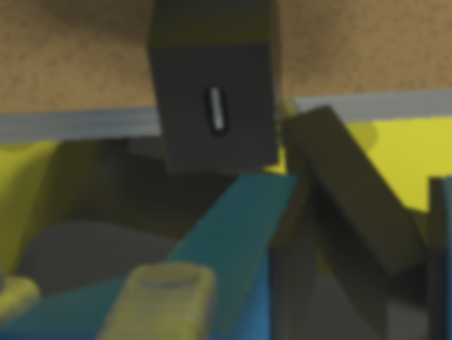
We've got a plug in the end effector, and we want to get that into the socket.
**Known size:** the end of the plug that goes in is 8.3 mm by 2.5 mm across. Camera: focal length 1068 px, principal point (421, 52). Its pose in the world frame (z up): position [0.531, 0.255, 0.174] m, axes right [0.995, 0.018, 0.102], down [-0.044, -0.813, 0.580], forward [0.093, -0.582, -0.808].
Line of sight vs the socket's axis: 39 deg
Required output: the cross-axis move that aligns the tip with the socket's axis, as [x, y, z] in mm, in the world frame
[-9.2, -1.3, 0.0]
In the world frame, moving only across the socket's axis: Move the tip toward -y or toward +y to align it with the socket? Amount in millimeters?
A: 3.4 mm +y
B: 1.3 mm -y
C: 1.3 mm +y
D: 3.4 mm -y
B
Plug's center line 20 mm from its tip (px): (353, 220)
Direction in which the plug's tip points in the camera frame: [-0.48, -0.53, 0.70]
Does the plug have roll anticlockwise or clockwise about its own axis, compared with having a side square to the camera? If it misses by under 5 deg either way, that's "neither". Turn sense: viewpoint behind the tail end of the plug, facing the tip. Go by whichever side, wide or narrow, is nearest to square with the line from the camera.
Clockwise
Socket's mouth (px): (216, 111)
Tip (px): (286, 120)
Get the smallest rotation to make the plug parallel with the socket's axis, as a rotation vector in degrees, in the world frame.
[-1, -23, 0]
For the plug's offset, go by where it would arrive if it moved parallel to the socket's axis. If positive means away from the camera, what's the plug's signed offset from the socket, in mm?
-2.3 mm
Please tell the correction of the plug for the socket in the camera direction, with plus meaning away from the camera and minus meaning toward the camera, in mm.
+2.3 mm
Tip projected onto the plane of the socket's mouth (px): (286, 100)
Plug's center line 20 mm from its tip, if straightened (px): (285, 232)
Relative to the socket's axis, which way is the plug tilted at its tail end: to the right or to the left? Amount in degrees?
23 deg right
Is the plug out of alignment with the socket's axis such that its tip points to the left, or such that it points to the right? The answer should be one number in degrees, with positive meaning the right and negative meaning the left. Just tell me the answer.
-23
